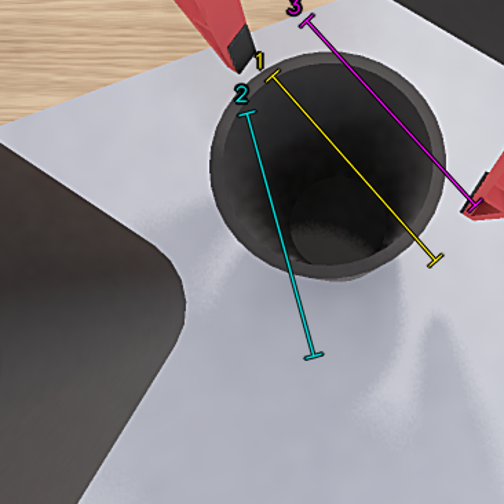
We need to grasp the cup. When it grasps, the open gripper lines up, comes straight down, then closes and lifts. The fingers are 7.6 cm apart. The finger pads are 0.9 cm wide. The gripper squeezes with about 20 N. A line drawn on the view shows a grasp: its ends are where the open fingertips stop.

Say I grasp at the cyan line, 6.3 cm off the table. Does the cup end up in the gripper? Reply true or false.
false
